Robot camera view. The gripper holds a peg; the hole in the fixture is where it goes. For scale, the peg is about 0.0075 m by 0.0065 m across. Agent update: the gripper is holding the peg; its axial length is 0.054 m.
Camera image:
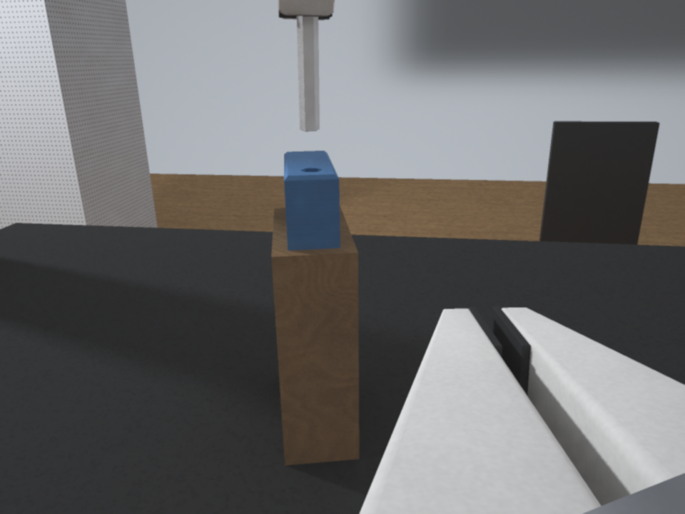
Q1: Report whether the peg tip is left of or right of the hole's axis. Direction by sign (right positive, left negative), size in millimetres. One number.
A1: 0.0

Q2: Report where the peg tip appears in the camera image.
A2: (309, 129)

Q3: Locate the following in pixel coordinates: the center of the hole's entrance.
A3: (311, 170)

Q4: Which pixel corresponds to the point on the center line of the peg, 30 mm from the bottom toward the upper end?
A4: (308, 44)

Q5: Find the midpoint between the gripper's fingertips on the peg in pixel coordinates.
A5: (305, 17)

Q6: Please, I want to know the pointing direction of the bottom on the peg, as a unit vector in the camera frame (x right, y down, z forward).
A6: [-0.01, 0.90, 0.44]

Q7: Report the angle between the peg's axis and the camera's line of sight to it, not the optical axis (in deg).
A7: 77°

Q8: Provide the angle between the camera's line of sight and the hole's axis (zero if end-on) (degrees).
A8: 79°

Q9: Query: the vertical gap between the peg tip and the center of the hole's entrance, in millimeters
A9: 15.1 mm

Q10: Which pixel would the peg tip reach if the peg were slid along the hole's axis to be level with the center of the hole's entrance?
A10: (311, 169)

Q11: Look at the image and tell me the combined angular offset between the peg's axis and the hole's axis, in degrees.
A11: 6°

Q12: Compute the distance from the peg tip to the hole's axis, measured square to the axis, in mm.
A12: 1.3 mm
